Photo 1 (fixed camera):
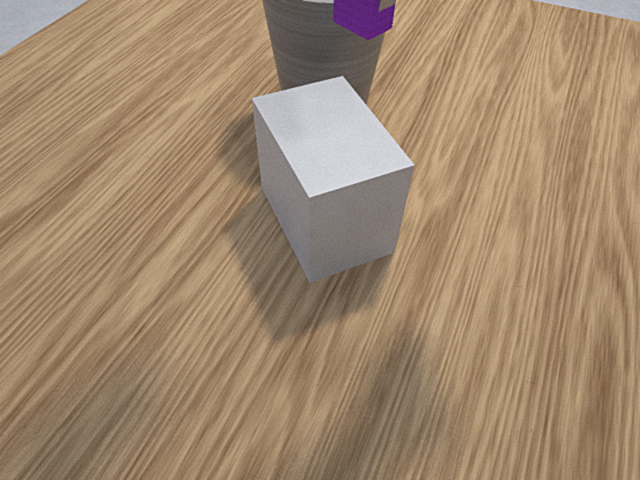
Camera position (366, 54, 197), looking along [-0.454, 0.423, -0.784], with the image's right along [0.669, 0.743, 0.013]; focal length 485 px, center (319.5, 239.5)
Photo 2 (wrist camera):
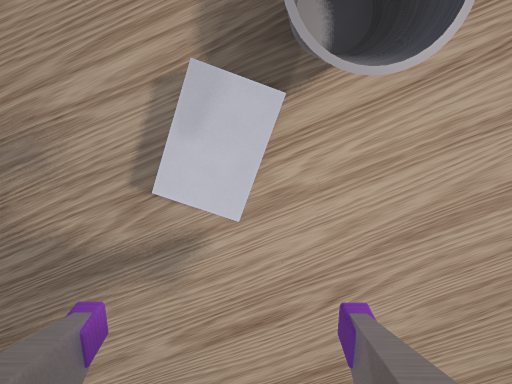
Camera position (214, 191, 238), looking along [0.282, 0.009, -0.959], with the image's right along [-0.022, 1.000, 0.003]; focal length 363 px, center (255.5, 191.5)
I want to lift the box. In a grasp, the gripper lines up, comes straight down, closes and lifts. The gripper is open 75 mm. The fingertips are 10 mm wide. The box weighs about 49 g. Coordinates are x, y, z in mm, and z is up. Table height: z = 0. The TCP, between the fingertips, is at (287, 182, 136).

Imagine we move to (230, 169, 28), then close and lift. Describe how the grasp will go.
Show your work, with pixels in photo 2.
Open fingertips: (149, 112) and (282, 113)
Their height above the table: 28 mm
Way in: clear.
The fingers overlap it by 32 mm from their tips.
Width at the pads: 51 mm
Once gripped, the pads press on it about 10° from head-on.
Weight: about 49 g
Center of mass: (221, 136), 13 mm horizontally from the middle of where it's gripped
The pads can hold that.
Answer: It's held firmly, and lifts cleanly.
